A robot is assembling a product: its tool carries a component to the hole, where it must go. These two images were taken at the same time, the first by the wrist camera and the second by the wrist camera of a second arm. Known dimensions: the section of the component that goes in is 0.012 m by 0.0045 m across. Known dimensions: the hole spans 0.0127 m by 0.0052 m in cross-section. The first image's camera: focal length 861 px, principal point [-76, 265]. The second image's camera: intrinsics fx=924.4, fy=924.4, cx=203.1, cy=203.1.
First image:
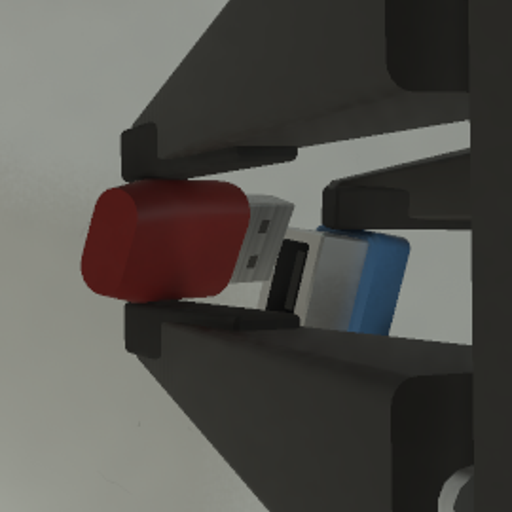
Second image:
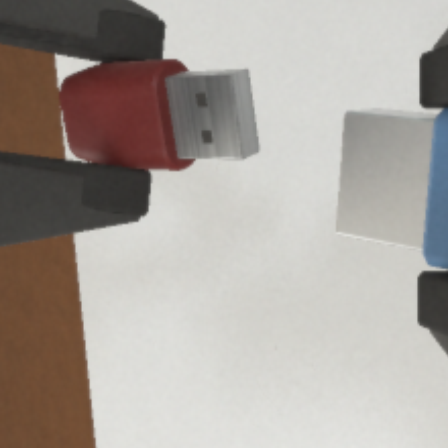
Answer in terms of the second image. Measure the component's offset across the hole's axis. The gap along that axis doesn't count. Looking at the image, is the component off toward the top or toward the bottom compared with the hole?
It's off toward the top of the image.
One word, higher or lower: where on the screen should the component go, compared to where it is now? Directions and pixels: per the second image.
lower
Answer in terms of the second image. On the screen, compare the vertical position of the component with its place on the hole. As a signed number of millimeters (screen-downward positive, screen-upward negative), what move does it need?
+5.7 mm
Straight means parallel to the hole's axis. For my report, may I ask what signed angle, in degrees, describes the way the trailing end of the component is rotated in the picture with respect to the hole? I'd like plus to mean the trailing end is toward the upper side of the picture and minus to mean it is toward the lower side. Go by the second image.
-6°
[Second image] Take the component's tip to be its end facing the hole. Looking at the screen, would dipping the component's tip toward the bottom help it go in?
Yes
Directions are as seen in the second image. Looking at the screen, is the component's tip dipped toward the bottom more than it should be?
No
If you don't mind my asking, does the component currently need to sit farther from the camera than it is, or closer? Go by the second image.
farther
